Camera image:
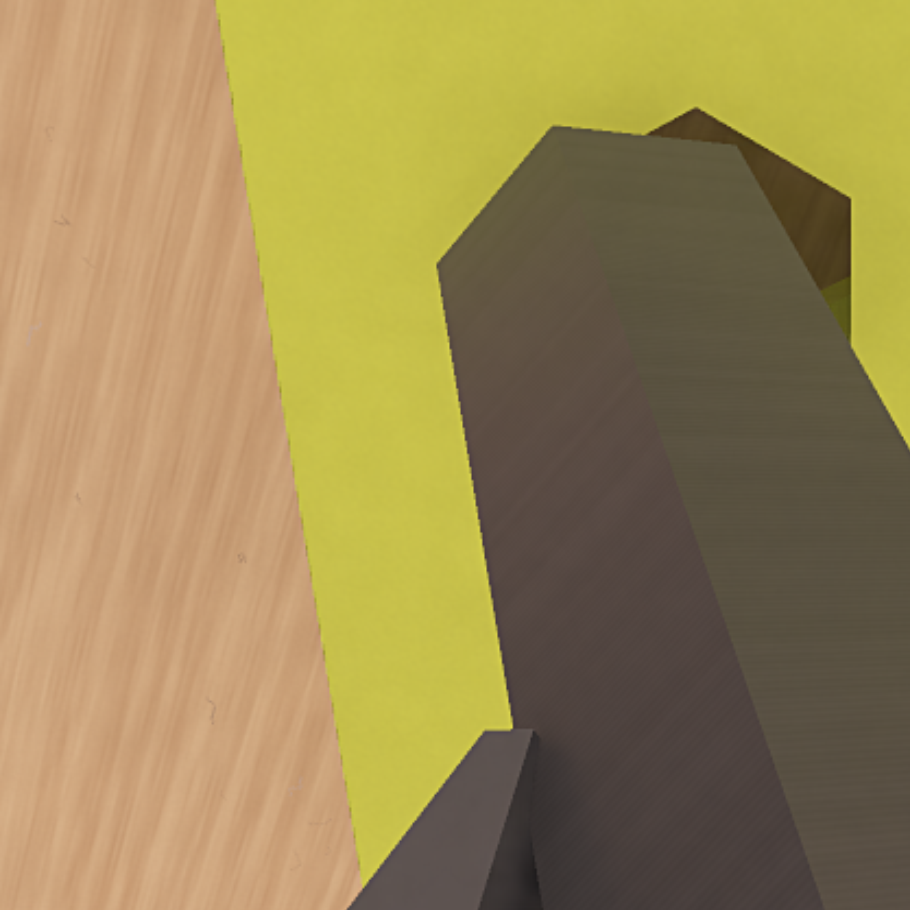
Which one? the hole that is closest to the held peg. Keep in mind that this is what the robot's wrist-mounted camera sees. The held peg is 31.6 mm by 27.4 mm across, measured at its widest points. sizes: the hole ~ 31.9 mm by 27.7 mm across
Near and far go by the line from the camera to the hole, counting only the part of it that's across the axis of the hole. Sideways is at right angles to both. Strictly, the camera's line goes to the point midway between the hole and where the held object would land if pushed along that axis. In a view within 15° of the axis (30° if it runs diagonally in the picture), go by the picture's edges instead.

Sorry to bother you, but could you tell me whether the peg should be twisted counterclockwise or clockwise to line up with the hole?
Clockwise

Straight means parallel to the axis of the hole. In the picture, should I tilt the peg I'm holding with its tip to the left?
No

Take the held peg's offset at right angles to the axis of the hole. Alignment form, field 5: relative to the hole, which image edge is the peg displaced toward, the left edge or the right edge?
Left edge

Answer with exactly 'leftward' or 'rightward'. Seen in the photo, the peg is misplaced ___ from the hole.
leftward

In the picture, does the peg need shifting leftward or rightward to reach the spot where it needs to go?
It needs shifting rightward.
